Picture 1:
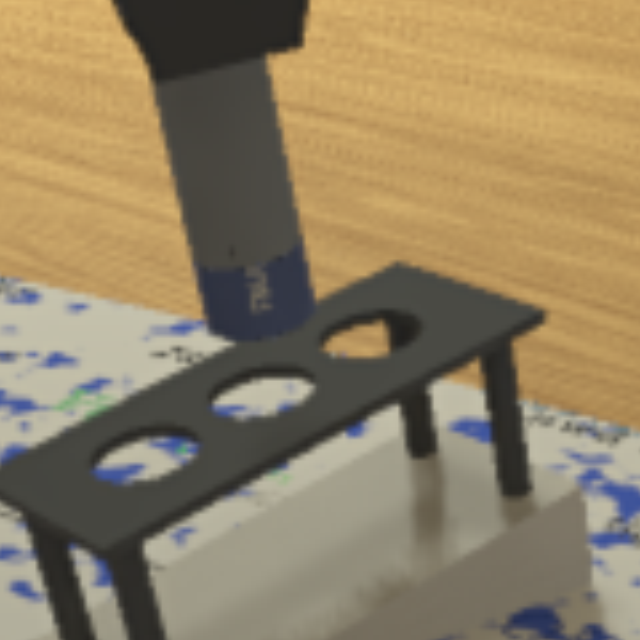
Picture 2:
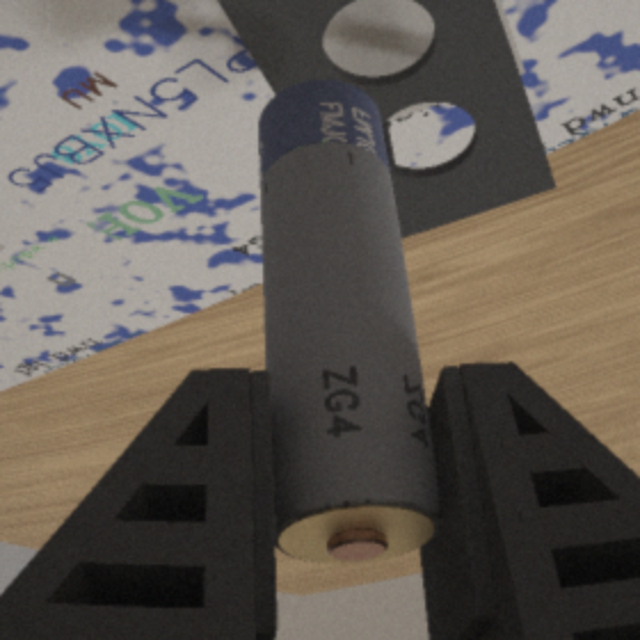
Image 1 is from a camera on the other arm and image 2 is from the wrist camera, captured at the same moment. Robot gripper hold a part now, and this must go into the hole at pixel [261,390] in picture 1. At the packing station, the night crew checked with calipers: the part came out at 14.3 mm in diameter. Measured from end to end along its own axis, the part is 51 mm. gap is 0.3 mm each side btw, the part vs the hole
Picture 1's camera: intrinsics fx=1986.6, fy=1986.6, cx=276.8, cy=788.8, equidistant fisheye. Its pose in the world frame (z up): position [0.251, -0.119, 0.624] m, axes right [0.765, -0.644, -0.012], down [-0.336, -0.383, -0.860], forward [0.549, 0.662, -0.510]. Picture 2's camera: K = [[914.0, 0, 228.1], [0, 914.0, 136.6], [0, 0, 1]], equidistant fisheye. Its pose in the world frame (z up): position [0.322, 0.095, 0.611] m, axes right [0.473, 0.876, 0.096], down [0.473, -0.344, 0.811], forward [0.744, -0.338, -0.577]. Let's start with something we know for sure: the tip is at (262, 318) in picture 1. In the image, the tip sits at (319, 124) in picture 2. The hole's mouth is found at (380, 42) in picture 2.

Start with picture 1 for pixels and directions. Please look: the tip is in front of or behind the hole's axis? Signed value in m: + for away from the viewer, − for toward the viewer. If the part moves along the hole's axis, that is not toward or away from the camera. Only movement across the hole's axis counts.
-0.009
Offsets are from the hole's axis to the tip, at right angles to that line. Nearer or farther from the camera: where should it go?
farther
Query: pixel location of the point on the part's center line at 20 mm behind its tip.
(231, 174)
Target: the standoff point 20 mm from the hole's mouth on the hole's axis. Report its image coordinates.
(232, 256)
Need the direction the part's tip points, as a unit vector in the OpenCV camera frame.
[0.18, 0.77, 0.61]
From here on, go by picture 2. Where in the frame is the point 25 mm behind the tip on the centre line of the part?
(336, 298)
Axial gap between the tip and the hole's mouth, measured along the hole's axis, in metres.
0.014 m
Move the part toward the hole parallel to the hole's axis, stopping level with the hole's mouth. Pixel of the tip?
(310, 48)
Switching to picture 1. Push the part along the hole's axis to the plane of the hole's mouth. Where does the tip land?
(282, 416)
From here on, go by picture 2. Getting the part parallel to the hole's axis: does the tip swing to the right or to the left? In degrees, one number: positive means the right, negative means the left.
0
